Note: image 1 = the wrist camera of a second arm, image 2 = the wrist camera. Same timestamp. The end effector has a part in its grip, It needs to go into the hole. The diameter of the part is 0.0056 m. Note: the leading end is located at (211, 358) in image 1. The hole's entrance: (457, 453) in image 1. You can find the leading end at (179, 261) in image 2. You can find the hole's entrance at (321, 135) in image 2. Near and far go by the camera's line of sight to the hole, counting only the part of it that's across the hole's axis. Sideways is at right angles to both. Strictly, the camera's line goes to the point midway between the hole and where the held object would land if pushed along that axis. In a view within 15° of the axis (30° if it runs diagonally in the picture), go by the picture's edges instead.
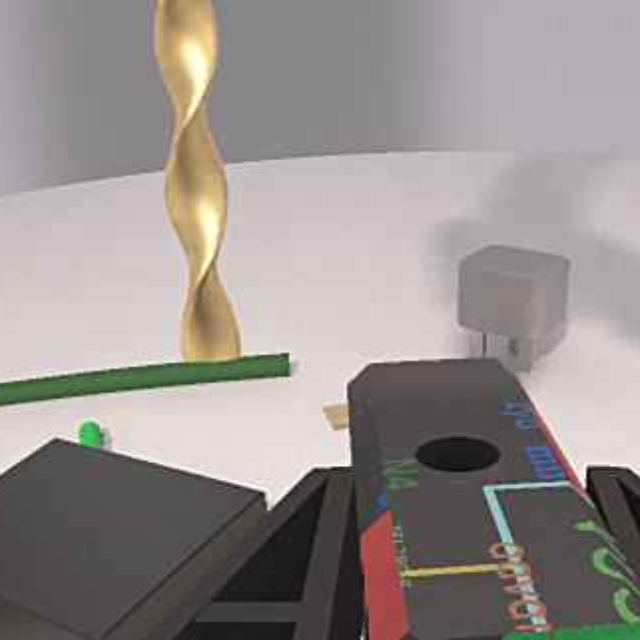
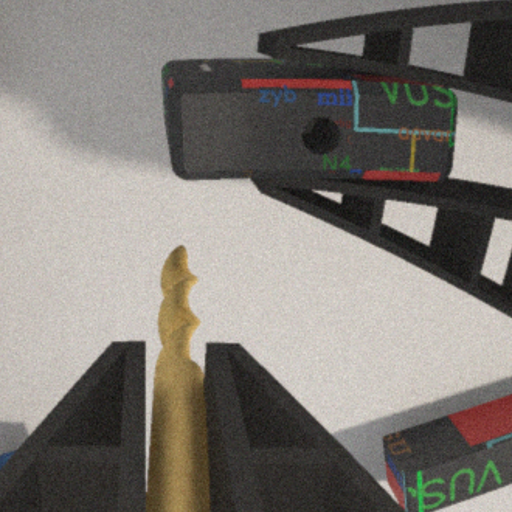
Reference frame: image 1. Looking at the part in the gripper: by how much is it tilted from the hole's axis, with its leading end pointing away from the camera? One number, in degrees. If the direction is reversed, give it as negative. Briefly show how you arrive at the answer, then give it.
If it were straight, the part would be seen about 73° from end-on
It's seen about 75° from end-on
Its back end leans 75 - 73 = 2° farther from the camera, so its leading end points closer to the camera
Final answer: -2

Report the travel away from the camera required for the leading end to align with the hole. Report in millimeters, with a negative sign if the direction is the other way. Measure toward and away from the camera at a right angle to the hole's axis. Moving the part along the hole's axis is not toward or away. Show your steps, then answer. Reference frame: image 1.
Image 1: leading end at (211, 358), hole at (457, 453)
Image 2: leading end at (179, 261), hole at (321, 135)
Let g be the gap along the axis, d the offset away from image 1's camera, and s the offset to the right in image 1
s ≈ -18.9 mm
In image 1 it looks 9.1 mm out along the axis: 0.91 g + 0.41 d + 0.07 s = 9.1
In image 2 it looks -4.6 mm out along the axis: 0.3 g - 0.73 d - 0.61 s = -4.6
Solving: g = 1.3 mm, d = 22.6 mm
Final answer: -22.6

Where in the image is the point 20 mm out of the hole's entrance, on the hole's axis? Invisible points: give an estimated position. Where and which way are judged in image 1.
(457, 164)

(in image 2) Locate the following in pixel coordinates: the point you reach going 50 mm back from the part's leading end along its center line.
(178, 460)

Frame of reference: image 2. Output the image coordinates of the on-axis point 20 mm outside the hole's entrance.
(359, 167)

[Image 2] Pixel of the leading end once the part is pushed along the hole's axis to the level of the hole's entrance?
(179, 258)

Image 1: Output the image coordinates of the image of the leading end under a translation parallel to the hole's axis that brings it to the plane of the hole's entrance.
(213, 370)

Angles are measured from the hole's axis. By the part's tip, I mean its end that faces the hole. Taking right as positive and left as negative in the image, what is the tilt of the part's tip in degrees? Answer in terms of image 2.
2°

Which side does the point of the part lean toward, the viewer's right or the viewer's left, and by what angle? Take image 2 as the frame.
The viewer's right, 2°

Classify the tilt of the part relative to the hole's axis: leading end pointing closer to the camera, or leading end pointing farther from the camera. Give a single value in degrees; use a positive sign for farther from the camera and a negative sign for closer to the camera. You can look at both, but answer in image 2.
+1
